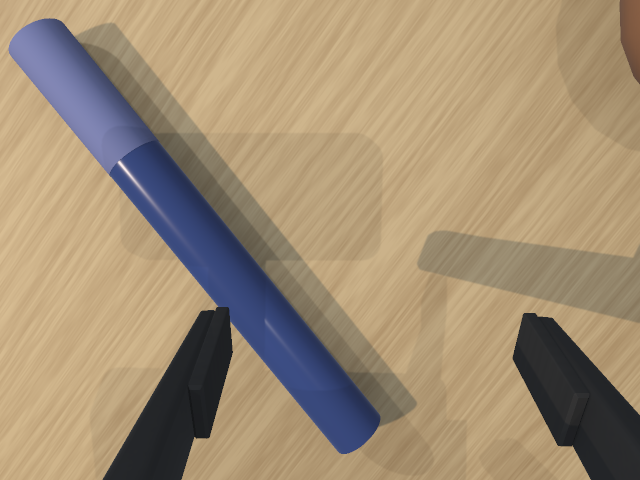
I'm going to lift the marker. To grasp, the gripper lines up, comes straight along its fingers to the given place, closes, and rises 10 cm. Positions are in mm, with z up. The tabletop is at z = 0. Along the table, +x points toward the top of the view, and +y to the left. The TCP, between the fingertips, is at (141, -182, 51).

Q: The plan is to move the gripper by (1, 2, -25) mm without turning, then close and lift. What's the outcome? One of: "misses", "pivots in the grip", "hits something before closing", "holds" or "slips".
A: misses
